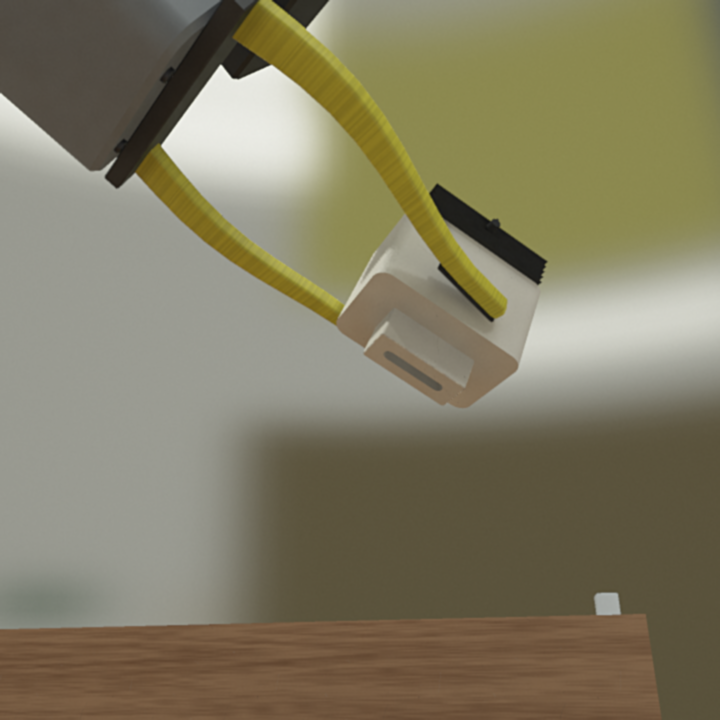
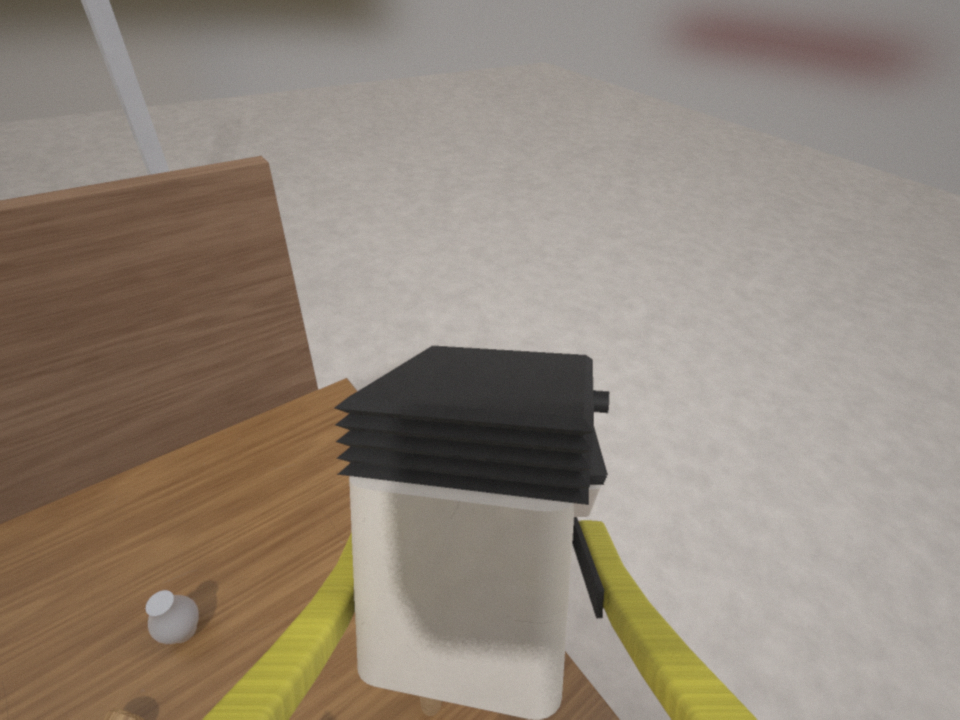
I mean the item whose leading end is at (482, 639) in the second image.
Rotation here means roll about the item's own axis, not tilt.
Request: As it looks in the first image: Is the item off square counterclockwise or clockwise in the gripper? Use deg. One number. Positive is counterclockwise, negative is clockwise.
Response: 12

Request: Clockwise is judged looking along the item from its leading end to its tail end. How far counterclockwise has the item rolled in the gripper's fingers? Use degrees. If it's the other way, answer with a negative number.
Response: 12

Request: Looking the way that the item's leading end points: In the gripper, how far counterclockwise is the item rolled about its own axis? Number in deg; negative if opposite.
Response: -12

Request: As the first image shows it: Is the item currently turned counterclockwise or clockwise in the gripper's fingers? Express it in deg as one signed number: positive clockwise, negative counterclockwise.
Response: -12
